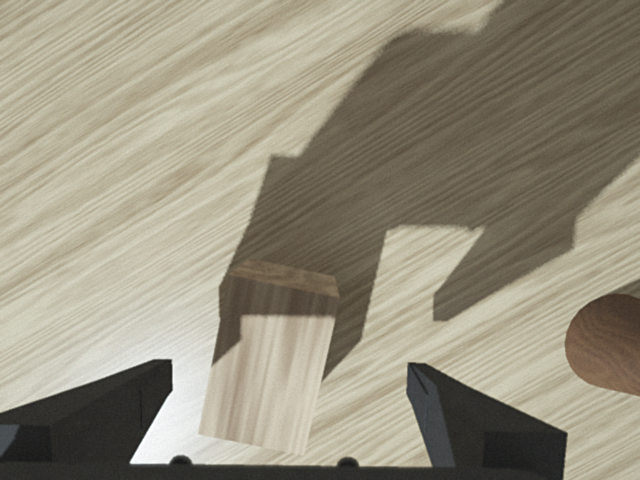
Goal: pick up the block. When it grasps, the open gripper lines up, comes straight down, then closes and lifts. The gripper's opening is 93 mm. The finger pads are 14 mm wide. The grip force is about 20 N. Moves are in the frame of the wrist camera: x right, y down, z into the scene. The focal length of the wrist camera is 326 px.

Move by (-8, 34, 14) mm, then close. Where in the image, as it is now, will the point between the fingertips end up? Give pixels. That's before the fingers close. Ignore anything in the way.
(275, 441)

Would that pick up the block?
No
